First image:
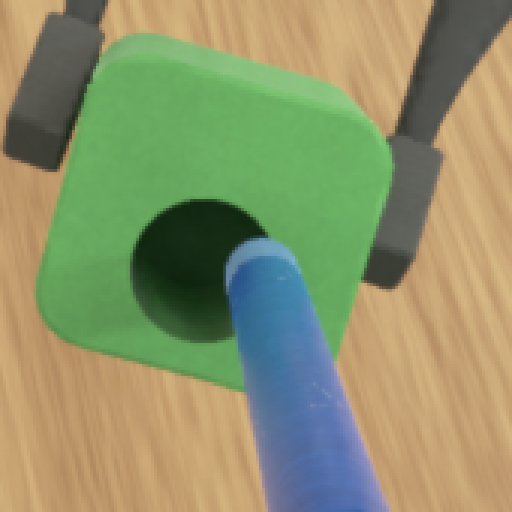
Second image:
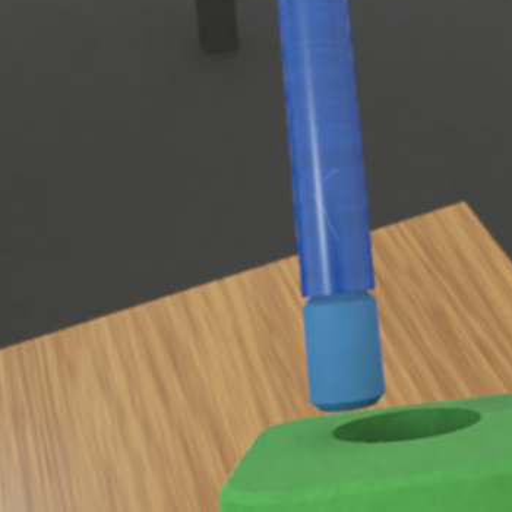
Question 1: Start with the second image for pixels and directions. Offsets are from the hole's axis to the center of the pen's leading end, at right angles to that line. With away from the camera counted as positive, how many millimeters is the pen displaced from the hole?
-1.9 mm
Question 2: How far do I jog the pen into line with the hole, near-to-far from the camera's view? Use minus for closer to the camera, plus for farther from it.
+1.9 mm
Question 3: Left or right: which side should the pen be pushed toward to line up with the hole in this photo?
right
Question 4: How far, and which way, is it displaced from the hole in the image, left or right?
5.8 mm left
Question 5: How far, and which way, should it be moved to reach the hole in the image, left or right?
5.8 mm right
